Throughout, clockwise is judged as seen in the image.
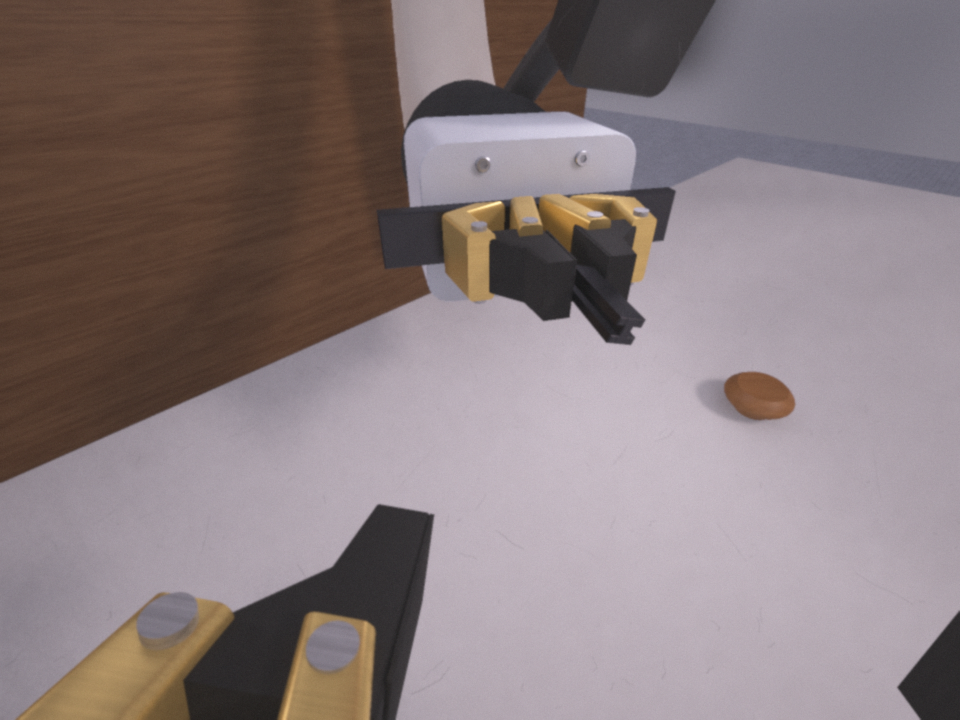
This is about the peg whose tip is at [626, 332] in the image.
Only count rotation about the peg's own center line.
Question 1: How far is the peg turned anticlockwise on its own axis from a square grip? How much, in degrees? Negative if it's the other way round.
-17
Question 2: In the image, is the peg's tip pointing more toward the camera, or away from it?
Toward
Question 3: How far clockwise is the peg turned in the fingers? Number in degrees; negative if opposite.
17
